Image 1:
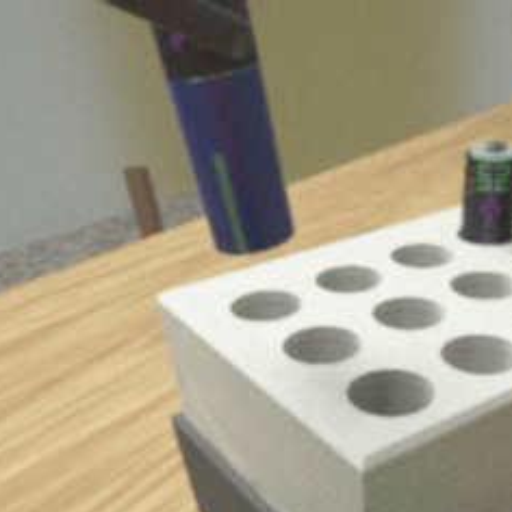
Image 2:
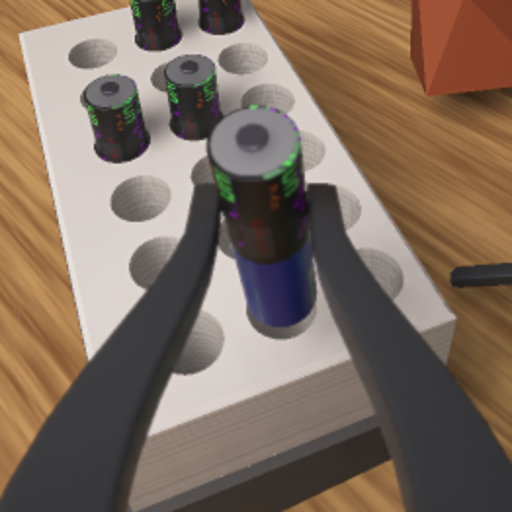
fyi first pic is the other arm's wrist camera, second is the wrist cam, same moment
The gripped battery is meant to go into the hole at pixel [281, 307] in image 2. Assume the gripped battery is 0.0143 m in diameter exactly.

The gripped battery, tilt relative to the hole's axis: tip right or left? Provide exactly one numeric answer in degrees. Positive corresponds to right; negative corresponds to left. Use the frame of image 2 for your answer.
4

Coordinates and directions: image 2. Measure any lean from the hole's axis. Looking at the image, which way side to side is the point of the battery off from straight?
Right

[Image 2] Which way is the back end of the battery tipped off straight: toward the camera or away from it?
The back end is tipped toward the camera.

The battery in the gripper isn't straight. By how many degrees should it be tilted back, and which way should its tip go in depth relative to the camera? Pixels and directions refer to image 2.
7°, tip toward the camera

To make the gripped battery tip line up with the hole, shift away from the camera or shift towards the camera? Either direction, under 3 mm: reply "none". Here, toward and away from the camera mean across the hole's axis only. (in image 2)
Away
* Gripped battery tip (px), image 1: [256, 241]
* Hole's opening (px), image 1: [322, 344]
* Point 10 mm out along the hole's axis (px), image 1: [319, 296]
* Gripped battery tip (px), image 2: [281, 294]
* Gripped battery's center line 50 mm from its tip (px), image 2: [252, 140]
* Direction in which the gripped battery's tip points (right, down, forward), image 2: [0.11, 0.67, 0.73]
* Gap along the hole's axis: 21.5 mm
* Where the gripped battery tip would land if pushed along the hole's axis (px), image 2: [283, 349]
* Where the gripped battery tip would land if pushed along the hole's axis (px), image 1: [270, 353]

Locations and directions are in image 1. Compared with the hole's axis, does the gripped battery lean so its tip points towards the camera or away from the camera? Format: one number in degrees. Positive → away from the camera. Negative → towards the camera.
-3

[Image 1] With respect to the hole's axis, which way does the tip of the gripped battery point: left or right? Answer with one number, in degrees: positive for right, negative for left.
7

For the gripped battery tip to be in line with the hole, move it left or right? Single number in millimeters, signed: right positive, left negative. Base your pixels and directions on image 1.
10.3

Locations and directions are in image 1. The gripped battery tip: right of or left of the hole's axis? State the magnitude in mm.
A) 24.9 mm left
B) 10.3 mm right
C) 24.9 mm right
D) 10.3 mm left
D
